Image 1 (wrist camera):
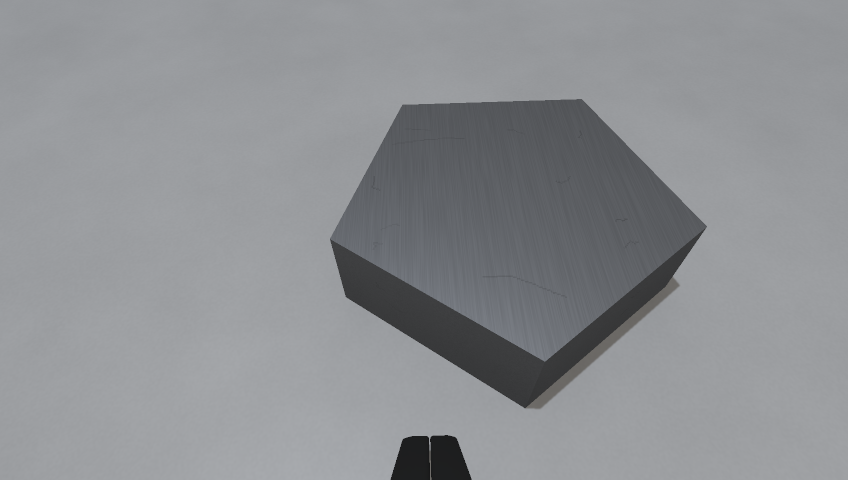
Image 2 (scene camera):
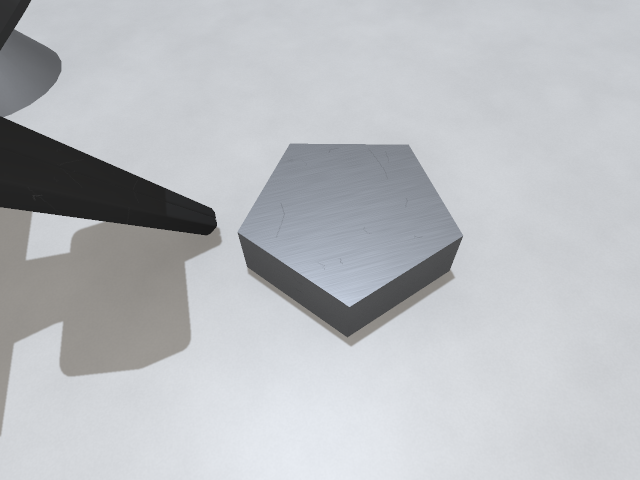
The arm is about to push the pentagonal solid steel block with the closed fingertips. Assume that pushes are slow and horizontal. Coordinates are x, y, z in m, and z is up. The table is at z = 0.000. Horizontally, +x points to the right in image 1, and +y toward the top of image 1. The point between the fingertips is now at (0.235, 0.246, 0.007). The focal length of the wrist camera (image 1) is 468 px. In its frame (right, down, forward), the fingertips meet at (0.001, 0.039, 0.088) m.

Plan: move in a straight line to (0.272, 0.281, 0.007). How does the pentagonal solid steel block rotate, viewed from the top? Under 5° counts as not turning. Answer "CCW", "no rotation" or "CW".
CCW

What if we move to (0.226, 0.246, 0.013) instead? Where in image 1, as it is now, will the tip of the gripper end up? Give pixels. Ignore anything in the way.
(379, 442)
